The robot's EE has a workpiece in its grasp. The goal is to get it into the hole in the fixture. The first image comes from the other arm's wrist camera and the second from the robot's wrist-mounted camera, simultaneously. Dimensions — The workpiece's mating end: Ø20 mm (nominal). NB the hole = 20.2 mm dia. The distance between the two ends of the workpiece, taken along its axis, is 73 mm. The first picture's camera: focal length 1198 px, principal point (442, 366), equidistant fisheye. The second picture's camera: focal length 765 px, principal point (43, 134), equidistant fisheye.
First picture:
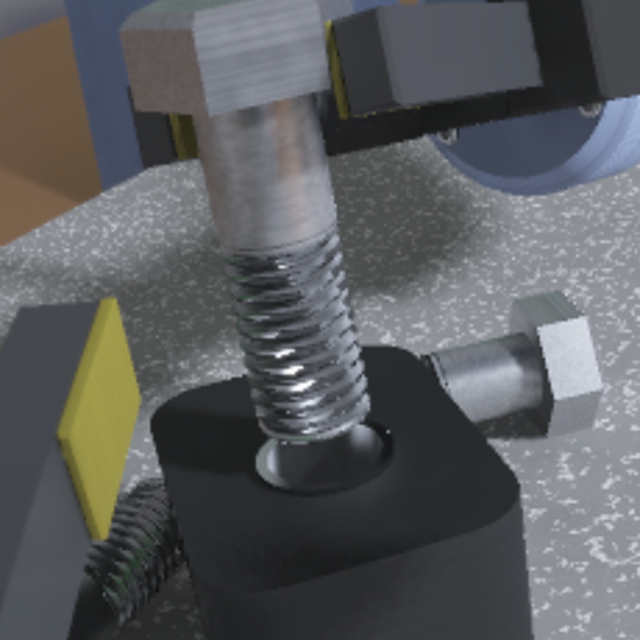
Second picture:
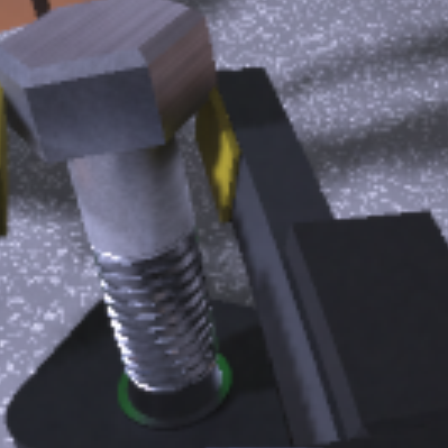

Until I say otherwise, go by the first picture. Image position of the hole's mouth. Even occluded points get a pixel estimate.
(324, 451)

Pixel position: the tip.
(314, 416)

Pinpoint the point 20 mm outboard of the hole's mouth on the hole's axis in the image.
(306, 348)

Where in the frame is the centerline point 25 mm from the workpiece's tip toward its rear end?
(287, 282)

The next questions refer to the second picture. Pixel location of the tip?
(172, 360)

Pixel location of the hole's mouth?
(173, 383)

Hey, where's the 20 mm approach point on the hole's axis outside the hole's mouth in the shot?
(155, 314)

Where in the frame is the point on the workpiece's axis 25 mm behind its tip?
(150, 266)

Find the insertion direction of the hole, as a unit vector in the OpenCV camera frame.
[0.28, 0.86, 0.43]

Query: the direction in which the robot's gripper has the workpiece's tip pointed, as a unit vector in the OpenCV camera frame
[0.26, 0.87, 0.43]

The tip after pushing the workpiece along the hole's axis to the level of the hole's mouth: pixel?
(177, 382)

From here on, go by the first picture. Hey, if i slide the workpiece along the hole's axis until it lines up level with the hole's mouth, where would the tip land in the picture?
(321, 450)

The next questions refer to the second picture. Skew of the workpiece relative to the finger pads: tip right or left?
right

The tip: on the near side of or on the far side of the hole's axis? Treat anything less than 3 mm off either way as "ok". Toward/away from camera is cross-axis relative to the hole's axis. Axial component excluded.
ok

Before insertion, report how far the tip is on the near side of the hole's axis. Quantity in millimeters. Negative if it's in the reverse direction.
0.1

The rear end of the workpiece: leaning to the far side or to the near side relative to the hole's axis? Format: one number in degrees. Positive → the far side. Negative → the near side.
0.4

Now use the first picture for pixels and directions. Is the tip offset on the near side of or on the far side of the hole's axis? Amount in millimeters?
0.6 mm to the far side
